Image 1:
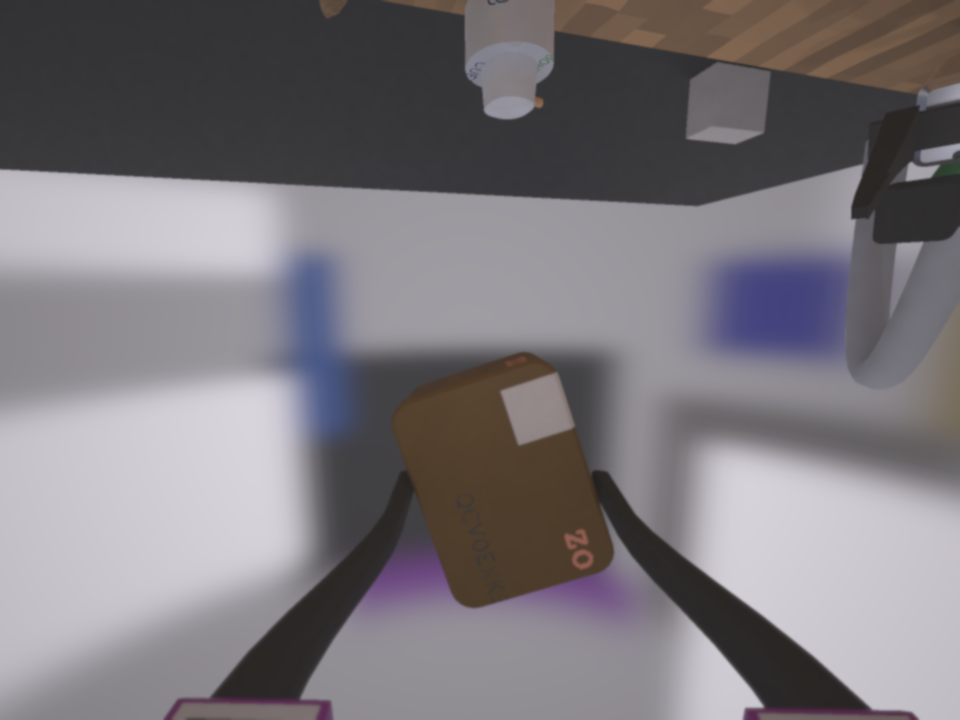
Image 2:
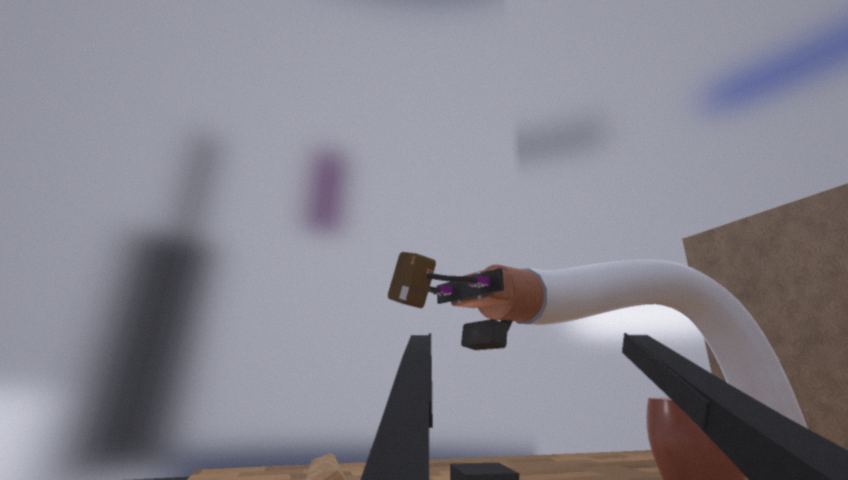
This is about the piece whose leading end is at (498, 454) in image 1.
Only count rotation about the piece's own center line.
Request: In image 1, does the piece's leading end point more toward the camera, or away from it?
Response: Away

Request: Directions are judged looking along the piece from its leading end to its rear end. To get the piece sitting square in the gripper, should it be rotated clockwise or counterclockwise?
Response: Counterclockwise

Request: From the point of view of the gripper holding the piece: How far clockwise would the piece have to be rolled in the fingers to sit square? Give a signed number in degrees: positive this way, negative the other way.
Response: +18
